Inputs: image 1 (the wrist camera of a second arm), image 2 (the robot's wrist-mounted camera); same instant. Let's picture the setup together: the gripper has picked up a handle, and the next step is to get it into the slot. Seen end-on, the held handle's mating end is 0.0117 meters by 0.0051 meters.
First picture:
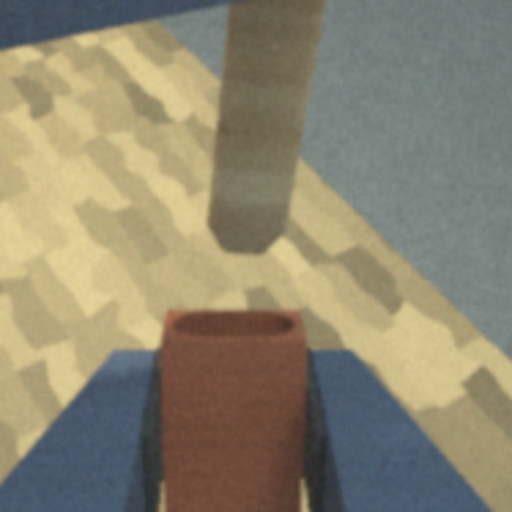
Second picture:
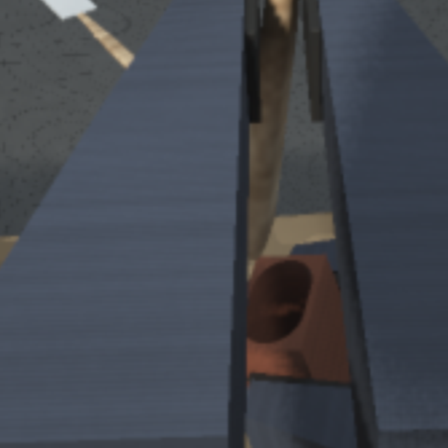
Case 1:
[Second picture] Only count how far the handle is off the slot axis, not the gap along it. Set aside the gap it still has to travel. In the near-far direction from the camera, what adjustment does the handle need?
Move it nearer the camera.
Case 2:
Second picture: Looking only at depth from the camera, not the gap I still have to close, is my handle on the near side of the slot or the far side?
It's on the far side.
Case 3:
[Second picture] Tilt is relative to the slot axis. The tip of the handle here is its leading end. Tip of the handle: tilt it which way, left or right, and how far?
22.4° to the right
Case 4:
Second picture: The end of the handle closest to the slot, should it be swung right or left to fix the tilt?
It should be swung right.
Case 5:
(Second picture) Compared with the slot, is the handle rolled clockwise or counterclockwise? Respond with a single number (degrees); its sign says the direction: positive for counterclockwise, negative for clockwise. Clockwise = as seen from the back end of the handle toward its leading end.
2.7
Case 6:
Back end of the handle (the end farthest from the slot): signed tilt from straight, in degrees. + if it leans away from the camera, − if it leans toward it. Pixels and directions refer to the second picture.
-7.7°
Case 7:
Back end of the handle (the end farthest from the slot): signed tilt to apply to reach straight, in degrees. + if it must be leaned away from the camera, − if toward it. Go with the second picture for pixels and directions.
7.7°
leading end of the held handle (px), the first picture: [243, 248]
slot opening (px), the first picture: [233, 323]
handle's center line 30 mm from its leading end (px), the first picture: [270, 55]
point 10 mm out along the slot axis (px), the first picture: [233, 259]
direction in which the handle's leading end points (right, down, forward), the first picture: [-0.10, 0.75, 0.65]
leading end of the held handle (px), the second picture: [255, 246]
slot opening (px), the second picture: [277, 299]
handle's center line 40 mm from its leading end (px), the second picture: [276, 55]
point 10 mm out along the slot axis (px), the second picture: [260, 258]
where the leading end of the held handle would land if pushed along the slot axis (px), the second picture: [274, 293]
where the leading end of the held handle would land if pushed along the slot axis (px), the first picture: [242, 321]
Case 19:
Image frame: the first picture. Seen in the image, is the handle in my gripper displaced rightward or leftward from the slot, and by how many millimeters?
Rightward, 1.4 mm
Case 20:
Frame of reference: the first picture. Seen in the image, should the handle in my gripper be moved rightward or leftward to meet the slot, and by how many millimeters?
Leftward, 1.4 mm
